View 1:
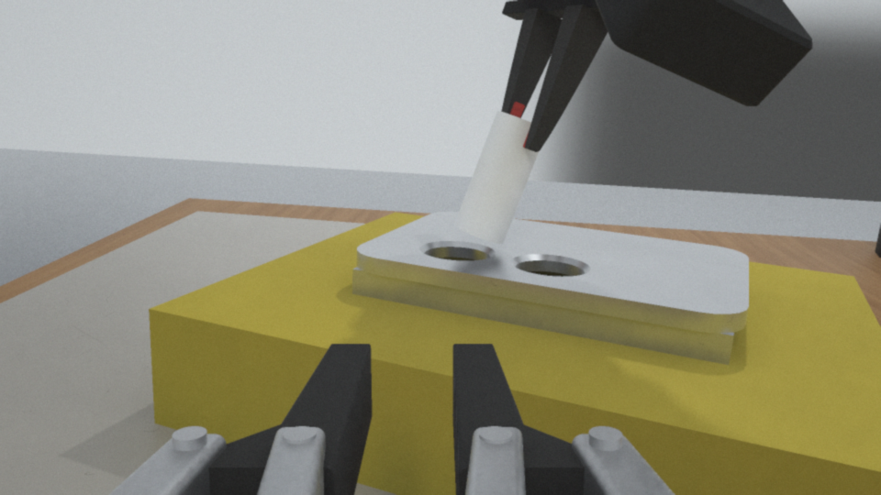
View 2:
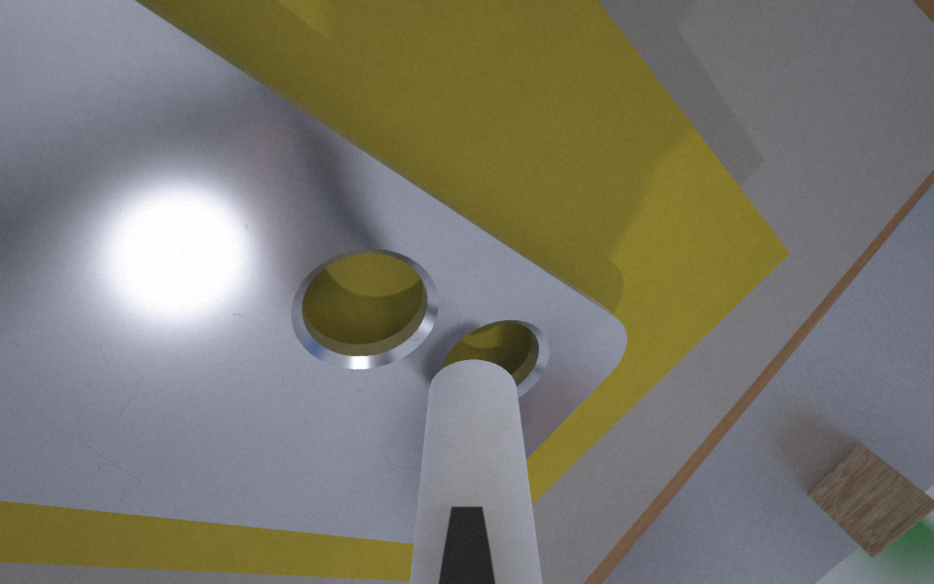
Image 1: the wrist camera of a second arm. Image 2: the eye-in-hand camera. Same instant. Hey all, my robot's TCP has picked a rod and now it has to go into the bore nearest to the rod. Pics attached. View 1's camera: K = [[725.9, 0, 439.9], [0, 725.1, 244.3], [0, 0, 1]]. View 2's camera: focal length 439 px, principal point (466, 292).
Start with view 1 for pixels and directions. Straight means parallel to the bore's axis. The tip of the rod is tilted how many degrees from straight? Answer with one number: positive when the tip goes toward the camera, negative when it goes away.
+5°
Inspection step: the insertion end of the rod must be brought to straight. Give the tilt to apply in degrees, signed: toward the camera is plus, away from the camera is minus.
-5°
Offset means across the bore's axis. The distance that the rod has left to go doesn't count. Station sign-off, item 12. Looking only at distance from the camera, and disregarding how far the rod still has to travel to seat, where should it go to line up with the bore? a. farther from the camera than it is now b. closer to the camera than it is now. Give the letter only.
b
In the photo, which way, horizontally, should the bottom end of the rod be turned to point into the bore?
Right
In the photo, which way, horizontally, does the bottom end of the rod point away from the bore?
Left
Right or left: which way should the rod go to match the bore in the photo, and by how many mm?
Left, 8.0 mm
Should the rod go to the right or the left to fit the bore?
It should go to the left.
